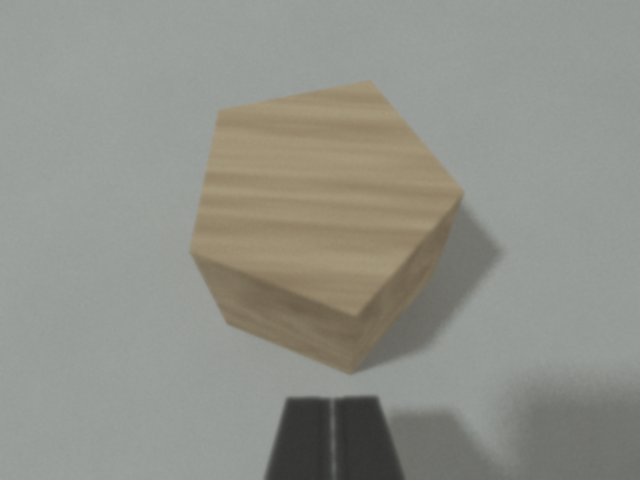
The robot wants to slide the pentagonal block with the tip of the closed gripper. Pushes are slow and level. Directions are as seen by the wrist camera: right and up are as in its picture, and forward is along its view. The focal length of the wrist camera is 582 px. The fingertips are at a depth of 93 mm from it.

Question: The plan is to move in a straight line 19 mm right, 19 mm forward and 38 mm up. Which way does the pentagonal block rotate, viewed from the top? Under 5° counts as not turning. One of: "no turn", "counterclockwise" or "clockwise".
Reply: counterclockwise

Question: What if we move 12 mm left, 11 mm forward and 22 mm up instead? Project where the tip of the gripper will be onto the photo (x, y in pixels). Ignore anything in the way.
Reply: [262, 309]

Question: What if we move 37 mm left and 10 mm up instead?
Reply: [103, 391]

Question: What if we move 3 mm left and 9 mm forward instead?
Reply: [316, 436]
